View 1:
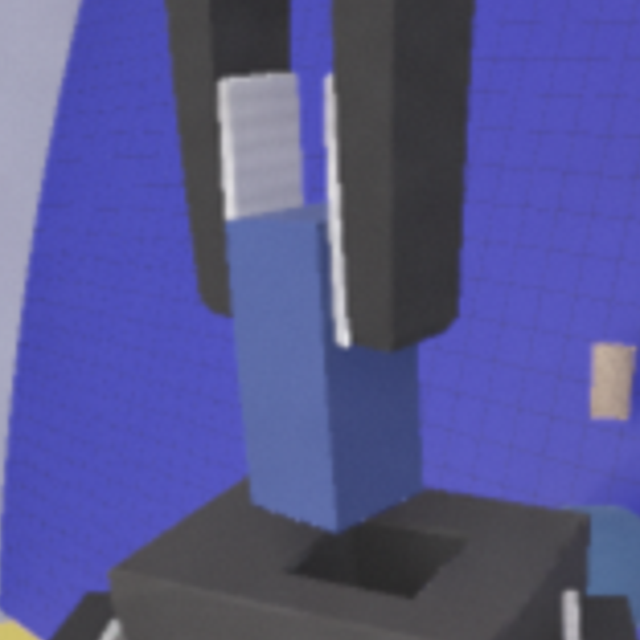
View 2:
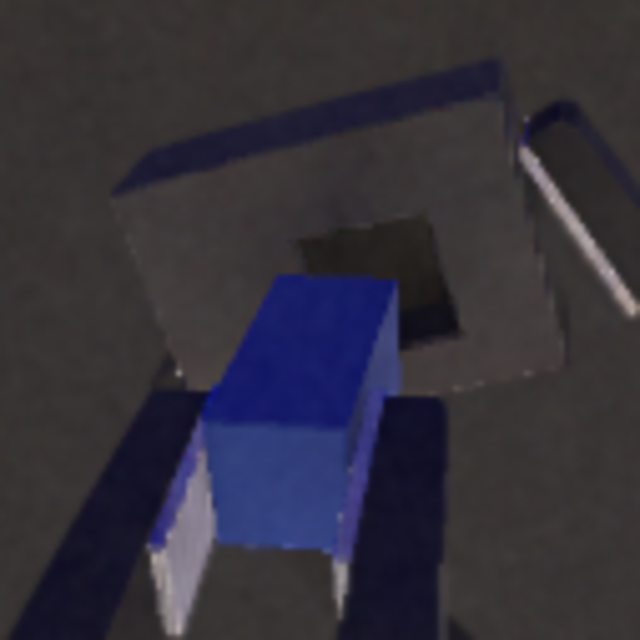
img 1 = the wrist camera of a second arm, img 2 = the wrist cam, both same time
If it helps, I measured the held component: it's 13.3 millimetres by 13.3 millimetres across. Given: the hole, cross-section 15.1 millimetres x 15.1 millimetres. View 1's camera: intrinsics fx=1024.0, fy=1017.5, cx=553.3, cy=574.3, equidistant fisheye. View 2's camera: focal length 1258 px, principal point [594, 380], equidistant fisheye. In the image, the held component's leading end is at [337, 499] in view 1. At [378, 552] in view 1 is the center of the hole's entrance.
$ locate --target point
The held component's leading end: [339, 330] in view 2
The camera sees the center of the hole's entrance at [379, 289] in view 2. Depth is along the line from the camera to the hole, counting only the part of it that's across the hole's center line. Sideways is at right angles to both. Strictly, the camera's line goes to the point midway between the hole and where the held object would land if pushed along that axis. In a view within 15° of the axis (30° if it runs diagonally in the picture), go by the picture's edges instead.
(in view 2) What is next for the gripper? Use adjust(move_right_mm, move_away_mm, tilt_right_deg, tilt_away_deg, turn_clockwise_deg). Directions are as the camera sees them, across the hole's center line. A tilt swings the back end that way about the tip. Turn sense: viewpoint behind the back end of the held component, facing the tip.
adjust(2.8, -3.2, 1, 0, -16)
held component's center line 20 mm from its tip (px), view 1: [325, 320]
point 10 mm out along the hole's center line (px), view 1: [374, 469]
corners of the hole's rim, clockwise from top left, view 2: [297, 245], [424, 214], [460, 333], [337, 360]
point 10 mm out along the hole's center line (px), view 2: [367, 329]
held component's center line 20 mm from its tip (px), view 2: [303, 424]
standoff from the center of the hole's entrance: 6.2 mm
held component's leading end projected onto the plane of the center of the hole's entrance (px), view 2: [348, 306]
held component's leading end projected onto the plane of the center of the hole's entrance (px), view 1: [341, 550]
